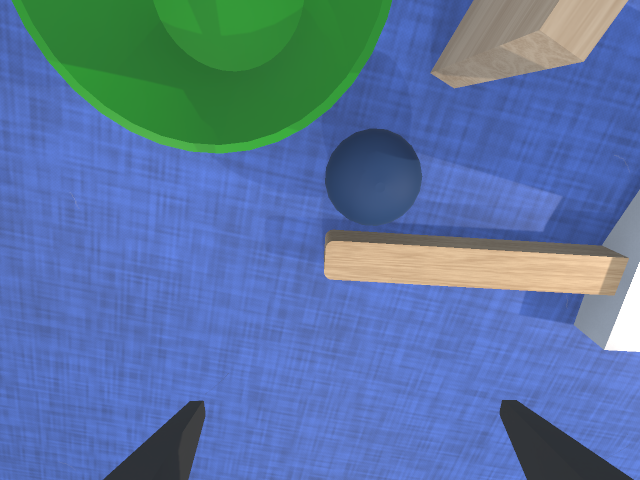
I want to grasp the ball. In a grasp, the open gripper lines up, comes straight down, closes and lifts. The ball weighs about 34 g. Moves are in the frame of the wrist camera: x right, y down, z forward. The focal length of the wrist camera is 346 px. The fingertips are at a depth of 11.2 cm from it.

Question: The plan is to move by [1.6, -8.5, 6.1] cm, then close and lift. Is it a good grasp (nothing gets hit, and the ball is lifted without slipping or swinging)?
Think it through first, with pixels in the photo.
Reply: Open fingertips: [276, 179] and [467, 178]
Their height above the table: 2.3 cm
Way in: clear.
The fingers overlap it by 2.4 cm from their tips.
Width at the pads: 4.7 cm
Once gripped, the pads press on it head-on.
Weight: about 34 g
Center of mass: [372, 178], 0.1 cm horizontally from the middle of where it's gripped
The pads can hold that.
Answer: Yes.

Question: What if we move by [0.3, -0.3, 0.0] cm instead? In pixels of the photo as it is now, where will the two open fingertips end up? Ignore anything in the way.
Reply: [213, 398] and [509, 397]

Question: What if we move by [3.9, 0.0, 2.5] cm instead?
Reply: [323, 377] and [565, 376]

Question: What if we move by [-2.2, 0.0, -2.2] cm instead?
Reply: [93, 448] and [462, 447]

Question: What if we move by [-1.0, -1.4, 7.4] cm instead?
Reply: [231, 315] and [409, 314]

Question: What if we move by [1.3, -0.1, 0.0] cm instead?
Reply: [243, 403] and [539, 402]

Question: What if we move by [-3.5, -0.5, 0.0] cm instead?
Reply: [96, 392] and [392, 391]
